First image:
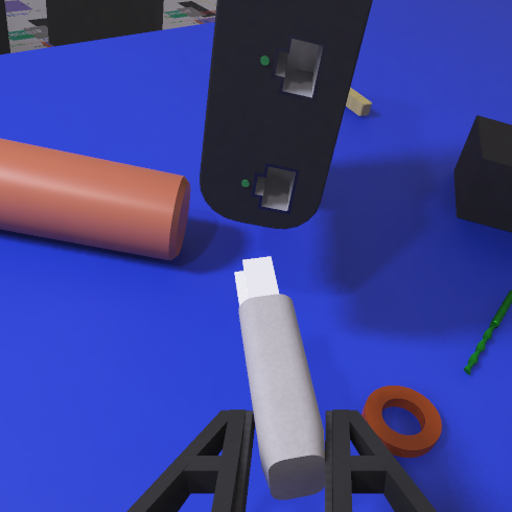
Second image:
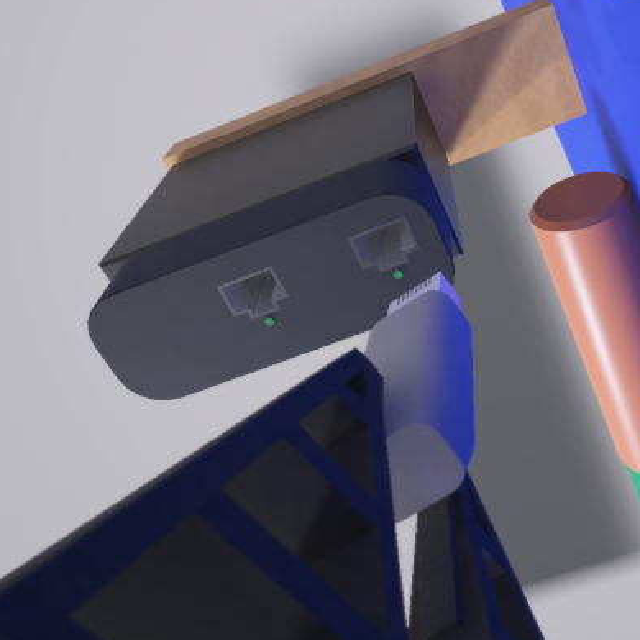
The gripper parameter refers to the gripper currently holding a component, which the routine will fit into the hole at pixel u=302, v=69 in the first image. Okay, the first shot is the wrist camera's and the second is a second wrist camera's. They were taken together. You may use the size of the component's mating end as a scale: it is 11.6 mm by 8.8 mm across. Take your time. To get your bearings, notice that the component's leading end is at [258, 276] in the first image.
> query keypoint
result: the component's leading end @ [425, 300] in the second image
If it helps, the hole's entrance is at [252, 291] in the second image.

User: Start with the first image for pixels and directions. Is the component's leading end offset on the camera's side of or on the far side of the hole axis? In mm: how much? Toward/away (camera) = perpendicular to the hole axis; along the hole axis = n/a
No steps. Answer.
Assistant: 40.2 mm to the far side

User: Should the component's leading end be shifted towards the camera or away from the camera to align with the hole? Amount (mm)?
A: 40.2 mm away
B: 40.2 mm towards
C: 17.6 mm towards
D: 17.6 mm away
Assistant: B

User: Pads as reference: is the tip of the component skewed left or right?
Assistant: left

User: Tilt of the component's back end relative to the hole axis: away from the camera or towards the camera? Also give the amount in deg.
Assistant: 1° away

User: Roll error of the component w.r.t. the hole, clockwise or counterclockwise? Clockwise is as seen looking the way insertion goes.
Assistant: counterclockwise

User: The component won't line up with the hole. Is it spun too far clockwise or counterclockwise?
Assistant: It's spun 13° too far counterclockwise.

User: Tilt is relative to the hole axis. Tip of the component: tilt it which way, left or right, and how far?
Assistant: 12° to the right
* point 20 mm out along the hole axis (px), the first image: [299, 106]
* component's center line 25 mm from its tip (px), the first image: [273, 353]
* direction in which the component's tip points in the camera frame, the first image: [-0.21, -0.69, 0.69]
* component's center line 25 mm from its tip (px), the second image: [417, 360]
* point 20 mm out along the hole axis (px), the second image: [234, 344]
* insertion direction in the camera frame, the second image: [-0.05, -0.40, 0.92]
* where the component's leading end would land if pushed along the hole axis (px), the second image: [421, 236]
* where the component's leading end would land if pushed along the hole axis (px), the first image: [266, 214]
